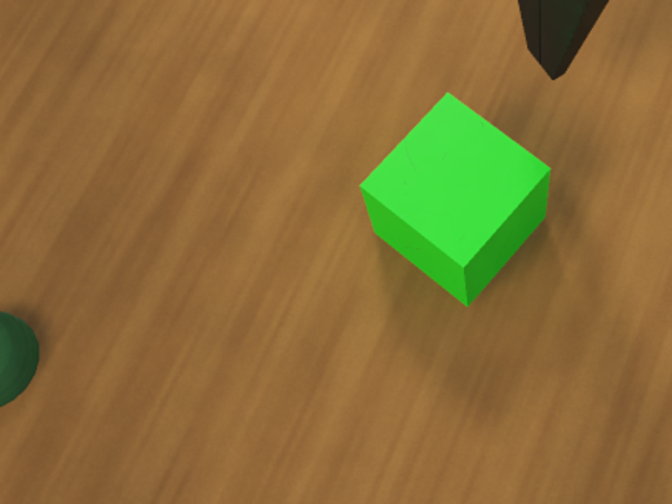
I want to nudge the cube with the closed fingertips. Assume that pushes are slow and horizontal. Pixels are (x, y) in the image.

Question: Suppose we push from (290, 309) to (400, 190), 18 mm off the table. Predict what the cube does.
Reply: It slides, and turns clockwise by about 20° (seen from above).
